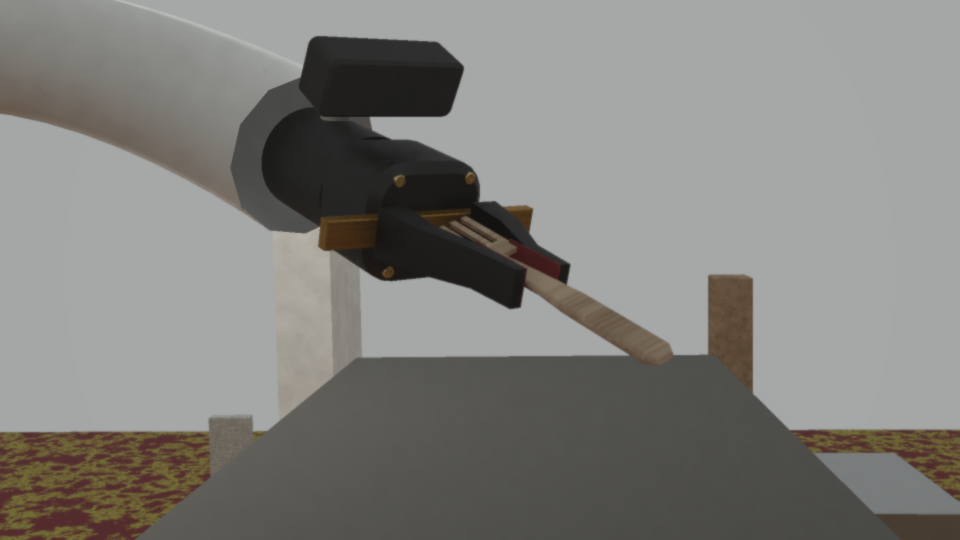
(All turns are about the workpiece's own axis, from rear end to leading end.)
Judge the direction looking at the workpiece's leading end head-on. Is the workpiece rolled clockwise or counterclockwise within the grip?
counterclockwise

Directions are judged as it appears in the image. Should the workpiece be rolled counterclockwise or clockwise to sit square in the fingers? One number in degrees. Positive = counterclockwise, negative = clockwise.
-20

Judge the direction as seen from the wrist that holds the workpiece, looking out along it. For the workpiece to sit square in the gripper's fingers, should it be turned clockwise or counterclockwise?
counterclockwise
